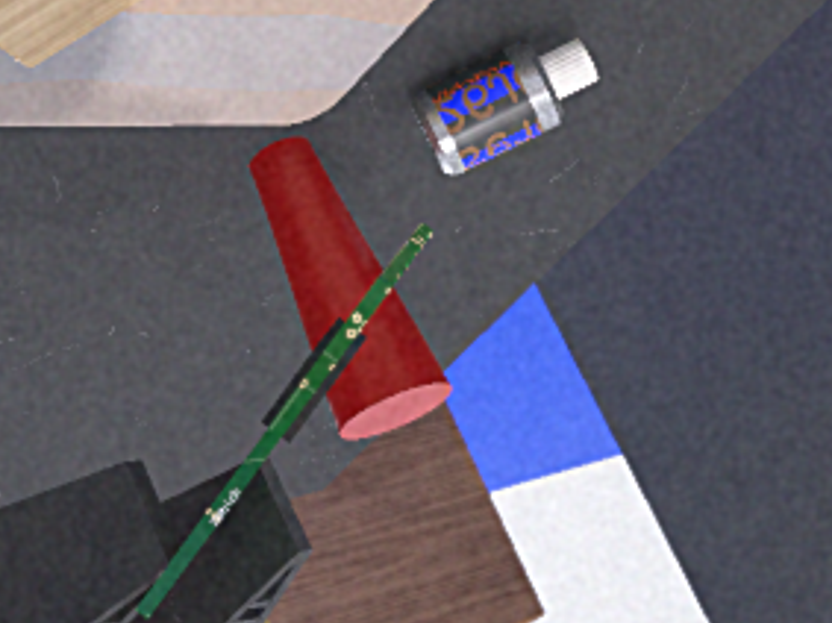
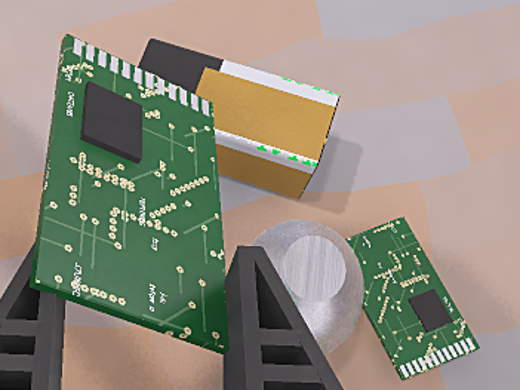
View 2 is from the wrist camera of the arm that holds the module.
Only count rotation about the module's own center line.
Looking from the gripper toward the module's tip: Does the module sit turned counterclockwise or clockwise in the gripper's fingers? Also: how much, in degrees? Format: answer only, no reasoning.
28 degrees clockwise

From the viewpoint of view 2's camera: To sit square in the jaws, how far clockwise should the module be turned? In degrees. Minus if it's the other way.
-28

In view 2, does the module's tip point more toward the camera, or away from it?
away
